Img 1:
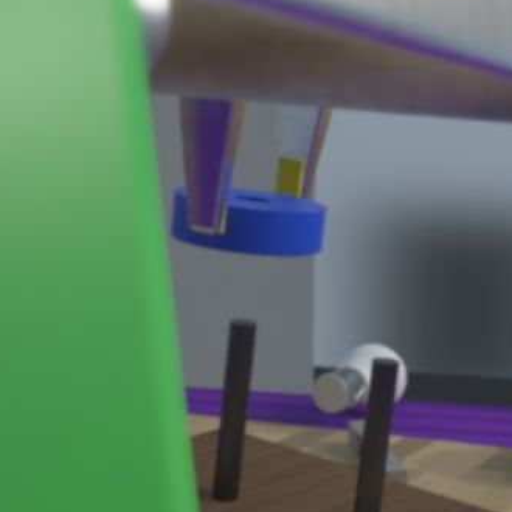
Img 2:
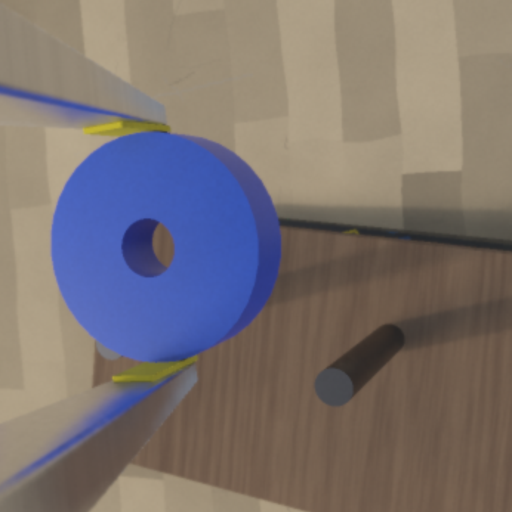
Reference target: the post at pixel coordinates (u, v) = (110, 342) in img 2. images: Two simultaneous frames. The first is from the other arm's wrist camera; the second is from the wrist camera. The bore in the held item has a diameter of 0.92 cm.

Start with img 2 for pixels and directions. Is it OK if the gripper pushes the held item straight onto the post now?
No. Move the held item 14.5 mm toward the bottom of the picture and 35.1 mm further from the camera. Then guide it straight on.
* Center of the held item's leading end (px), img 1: [247, 242]
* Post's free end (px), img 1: [386, 360]
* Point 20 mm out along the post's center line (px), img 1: [395, 288]
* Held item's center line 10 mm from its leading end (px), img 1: [251, 202]
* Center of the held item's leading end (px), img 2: [177, 242]
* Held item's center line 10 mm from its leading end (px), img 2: [150, 247]
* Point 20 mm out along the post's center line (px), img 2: [59, 361]
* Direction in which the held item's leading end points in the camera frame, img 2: [0.48, -0.06, 0.88]
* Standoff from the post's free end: 28.6 mm
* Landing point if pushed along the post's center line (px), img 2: [238, 232]
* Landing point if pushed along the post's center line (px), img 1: [236, 352]
